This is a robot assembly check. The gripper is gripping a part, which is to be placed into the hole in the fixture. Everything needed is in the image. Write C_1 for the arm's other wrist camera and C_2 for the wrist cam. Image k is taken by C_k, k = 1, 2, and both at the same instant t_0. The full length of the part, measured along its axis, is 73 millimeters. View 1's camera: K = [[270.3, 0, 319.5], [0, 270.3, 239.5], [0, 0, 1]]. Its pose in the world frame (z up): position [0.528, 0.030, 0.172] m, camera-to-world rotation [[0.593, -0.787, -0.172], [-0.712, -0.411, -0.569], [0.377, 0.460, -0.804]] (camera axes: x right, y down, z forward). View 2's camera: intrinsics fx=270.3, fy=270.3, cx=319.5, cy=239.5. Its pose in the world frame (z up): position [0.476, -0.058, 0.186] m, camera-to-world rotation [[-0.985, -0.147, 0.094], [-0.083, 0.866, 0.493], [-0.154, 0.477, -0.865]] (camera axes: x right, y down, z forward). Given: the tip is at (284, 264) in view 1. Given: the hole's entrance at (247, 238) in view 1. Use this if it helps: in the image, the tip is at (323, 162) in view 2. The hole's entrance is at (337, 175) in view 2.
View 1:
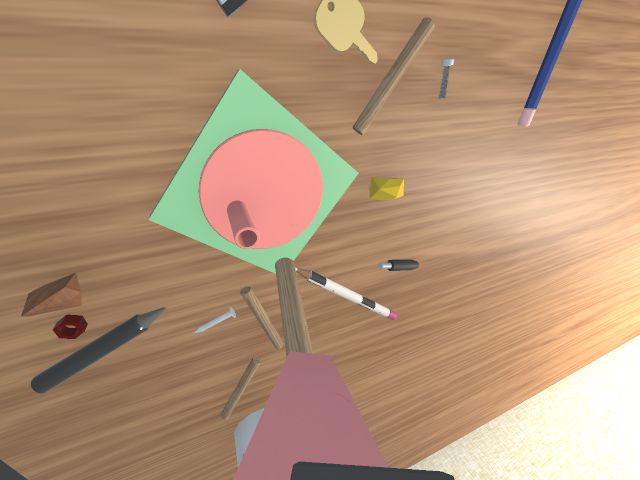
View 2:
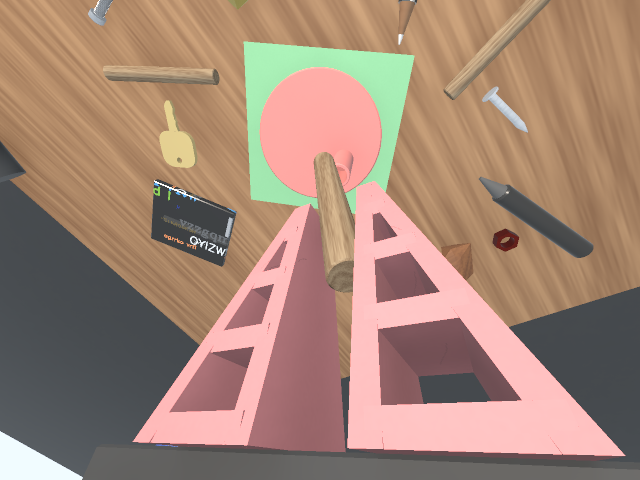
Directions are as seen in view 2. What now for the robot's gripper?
Swing the part's back end 11.7 degrees left and 3.4 degrees toward the top of the picture, pivoting on its tip. Shift the part 4.0 mm right and 11.9 mm toward the bottom of the picture. Then push it straight in.
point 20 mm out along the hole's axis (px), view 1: (255, 259)
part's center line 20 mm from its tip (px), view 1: (290, 298)
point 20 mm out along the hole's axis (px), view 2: (333, 188)
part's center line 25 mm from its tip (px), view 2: (328, 183)
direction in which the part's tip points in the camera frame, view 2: [-0.05, -0.53, 0.84]
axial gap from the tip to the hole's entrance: 22.9 mm
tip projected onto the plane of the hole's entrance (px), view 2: (330, 151)
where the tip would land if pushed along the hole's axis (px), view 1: (272, 240)
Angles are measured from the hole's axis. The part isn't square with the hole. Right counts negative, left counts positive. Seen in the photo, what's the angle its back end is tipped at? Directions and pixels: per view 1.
11.1°
